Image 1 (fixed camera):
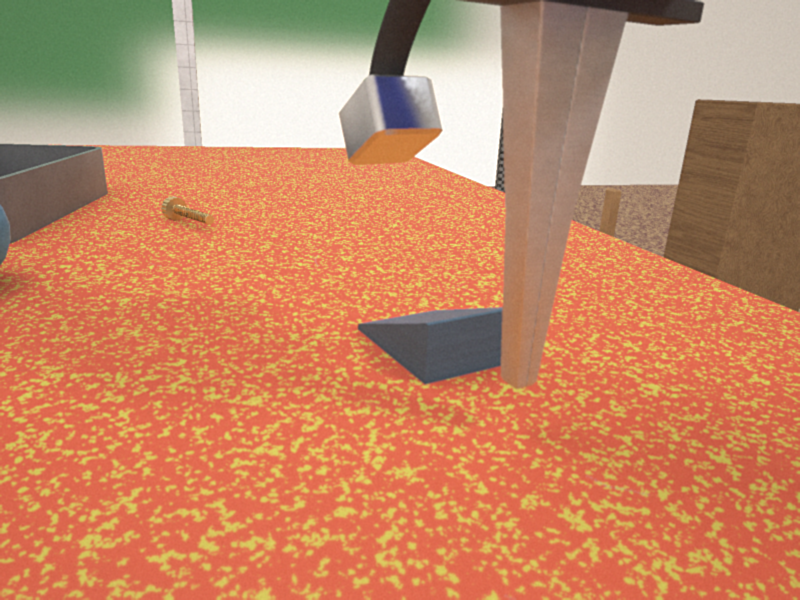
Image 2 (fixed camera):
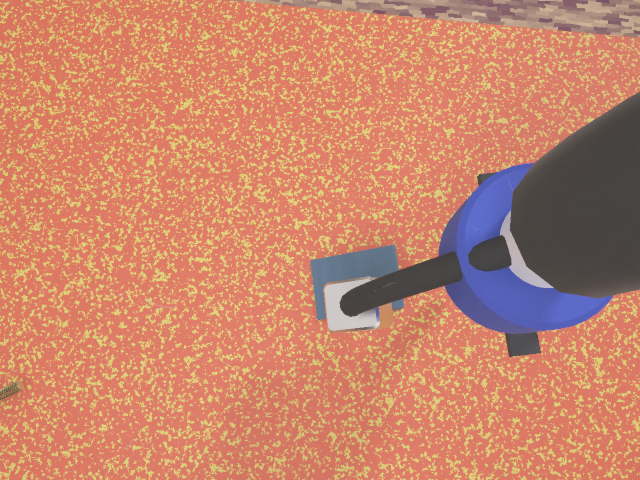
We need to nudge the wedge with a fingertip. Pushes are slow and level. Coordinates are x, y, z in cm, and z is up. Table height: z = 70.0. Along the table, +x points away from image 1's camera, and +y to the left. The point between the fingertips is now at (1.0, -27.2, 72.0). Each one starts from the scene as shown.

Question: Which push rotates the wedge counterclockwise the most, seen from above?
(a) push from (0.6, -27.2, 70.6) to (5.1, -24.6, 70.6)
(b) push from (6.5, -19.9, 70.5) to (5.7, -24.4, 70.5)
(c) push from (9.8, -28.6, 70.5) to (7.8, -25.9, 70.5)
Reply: (b)

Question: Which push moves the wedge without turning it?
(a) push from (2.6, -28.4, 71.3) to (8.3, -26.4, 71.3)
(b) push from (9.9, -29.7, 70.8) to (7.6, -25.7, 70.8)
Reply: (b)

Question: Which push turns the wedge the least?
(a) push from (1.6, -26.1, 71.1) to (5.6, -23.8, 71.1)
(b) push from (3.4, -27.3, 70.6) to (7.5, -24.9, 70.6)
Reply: (b)

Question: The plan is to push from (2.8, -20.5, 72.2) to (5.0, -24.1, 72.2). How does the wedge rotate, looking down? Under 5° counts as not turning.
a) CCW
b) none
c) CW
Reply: a

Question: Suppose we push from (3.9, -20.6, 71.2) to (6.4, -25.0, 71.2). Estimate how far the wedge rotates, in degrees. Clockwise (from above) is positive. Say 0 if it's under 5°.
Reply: -11

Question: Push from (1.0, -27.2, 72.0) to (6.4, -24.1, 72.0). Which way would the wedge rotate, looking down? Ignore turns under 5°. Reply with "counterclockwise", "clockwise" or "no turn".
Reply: clockwise

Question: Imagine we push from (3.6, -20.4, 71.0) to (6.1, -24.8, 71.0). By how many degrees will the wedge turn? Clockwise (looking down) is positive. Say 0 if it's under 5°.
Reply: -12

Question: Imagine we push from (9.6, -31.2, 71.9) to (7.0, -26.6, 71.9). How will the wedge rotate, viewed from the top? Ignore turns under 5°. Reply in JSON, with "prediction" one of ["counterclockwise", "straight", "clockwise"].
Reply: {"prediction": "clockwise"}

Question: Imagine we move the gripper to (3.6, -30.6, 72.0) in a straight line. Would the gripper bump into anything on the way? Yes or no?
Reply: No
